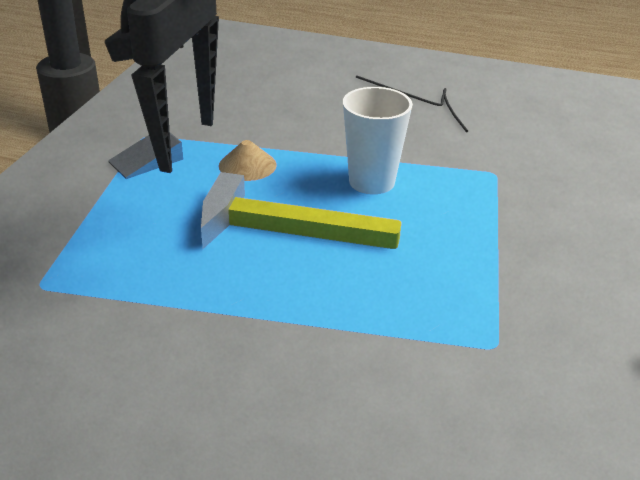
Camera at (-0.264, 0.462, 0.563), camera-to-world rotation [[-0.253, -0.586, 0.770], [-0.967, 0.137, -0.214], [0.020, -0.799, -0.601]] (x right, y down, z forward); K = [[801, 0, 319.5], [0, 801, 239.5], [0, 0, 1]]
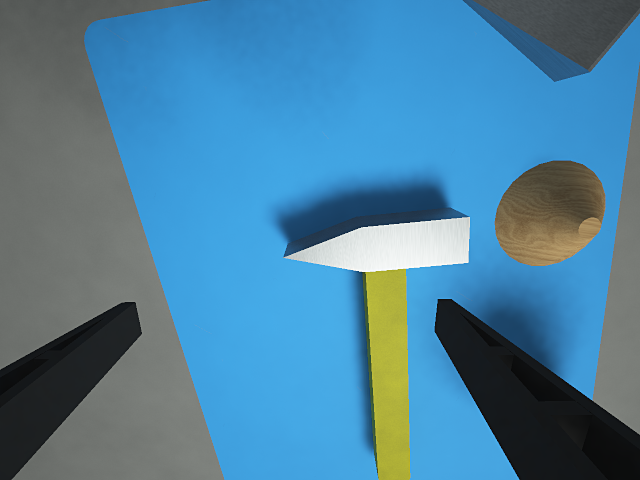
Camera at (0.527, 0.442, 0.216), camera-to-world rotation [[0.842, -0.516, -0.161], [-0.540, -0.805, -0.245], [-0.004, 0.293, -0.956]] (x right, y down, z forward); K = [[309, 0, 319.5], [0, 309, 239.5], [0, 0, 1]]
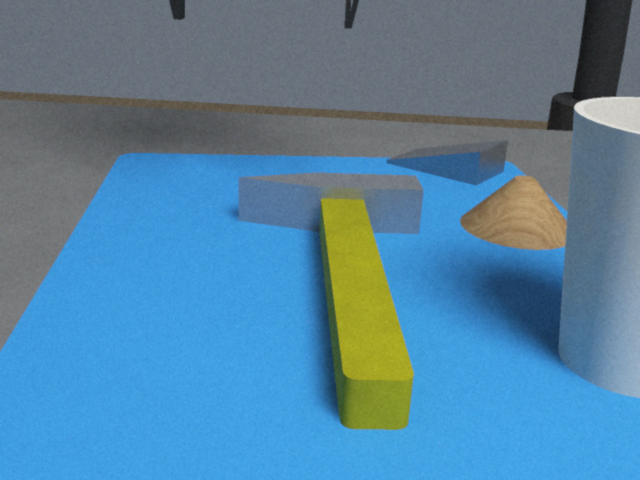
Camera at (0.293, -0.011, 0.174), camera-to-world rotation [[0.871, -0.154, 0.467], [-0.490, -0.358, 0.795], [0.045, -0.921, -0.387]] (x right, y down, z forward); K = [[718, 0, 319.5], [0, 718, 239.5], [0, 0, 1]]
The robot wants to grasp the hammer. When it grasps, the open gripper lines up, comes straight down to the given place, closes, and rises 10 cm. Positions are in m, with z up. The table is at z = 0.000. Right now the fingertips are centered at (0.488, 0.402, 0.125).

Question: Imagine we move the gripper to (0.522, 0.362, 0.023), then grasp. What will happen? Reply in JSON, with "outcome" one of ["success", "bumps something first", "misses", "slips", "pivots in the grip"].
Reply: {"outcome": "bumps something first"}

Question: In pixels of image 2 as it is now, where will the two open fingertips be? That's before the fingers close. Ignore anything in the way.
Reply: (304, 255) and (454, 253)

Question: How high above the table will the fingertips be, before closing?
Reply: 0.023 m
